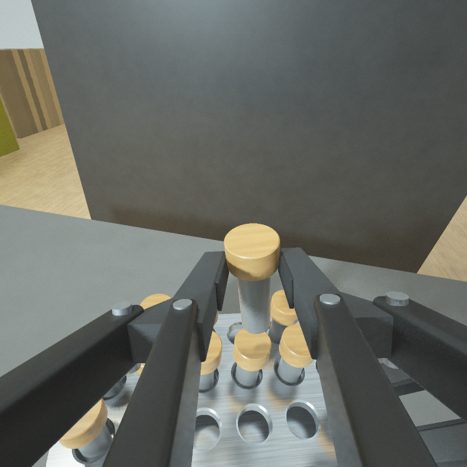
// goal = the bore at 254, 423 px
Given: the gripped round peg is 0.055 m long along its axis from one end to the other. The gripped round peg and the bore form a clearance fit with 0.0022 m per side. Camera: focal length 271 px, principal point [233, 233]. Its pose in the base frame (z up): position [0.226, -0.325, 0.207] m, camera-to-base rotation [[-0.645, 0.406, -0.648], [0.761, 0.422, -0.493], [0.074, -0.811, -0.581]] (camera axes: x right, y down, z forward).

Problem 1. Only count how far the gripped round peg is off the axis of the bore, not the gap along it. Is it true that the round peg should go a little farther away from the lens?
No

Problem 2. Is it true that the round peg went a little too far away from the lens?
Yes

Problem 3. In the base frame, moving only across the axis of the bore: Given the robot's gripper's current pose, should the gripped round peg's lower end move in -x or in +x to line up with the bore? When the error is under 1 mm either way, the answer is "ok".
+x

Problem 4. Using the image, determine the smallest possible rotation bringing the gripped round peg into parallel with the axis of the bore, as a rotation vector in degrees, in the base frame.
[-6, -7, 0]

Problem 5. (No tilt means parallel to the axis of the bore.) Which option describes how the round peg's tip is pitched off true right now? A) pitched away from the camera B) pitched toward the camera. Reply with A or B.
A

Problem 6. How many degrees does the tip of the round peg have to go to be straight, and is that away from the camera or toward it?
4°, toward the camera

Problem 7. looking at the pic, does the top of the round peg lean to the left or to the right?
left

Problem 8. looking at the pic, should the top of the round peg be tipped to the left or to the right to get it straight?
right
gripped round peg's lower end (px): [255, 321]
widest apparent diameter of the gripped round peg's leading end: 29 px
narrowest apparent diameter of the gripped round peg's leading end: 25 px
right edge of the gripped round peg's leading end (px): [270, 324]
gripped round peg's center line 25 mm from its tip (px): [254, 289]
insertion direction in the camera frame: [-0.07, 0.81, 0.58]
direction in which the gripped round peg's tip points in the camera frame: [0.08, 0.79, 0.61]
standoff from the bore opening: 62.8 mm
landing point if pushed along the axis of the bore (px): [244, 380]
